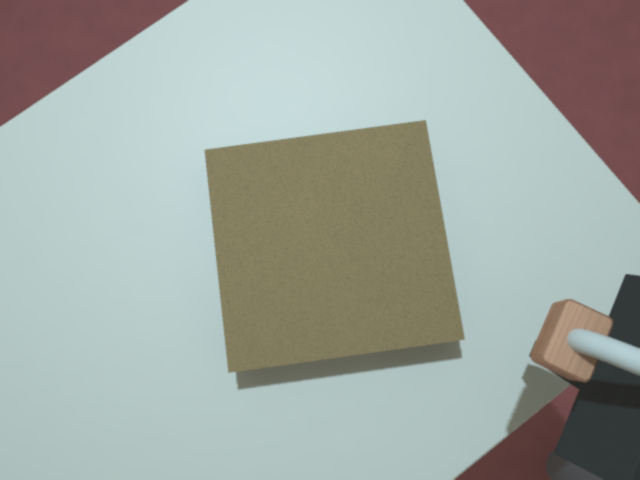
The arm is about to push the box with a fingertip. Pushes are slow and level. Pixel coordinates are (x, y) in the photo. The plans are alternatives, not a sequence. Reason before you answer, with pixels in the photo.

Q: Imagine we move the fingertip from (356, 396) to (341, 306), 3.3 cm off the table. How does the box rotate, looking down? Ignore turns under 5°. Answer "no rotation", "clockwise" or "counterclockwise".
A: Center of mass: (330, 245)
The line of the push goes through the center of mass.
That leaves almost no lever to turn it.
Answer: no rotation

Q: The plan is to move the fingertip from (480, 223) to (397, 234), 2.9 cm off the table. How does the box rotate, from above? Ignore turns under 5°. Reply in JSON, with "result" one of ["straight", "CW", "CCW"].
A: Center of mass: (330, 245)
The line of the push goes through the center of mass.
That leaves almost no lever to turn it.
Answer: {"result": "straight"}

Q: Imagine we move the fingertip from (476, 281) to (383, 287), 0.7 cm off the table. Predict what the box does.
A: Center of mass: (330, 245)
Looking along the push, its line passes 4.0 cm left of the center of mass.
Pushing on the left turns it clockwise.
Answer: It slides, and turns clockwise by about 15° (seen from above).
